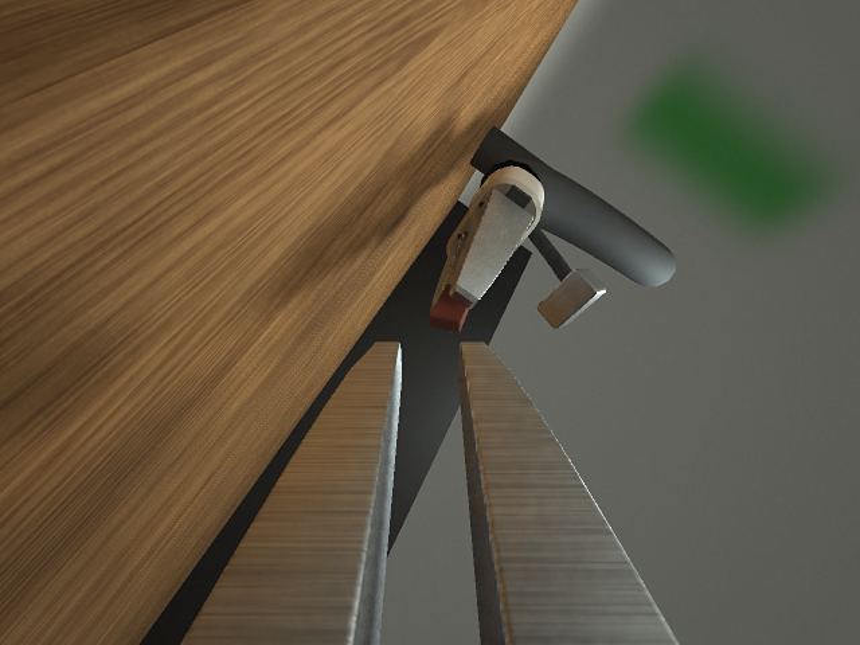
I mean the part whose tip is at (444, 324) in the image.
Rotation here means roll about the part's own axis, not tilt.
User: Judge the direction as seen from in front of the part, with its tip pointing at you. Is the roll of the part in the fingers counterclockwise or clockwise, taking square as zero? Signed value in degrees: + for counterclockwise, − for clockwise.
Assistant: 28
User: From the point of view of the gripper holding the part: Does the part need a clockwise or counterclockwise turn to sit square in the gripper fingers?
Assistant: Counterclockwise
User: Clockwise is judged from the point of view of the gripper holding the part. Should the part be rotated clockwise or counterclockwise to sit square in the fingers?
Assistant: Counterclockwise
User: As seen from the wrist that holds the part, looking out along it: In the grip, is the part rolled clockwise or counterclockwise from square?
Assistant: Clockwise
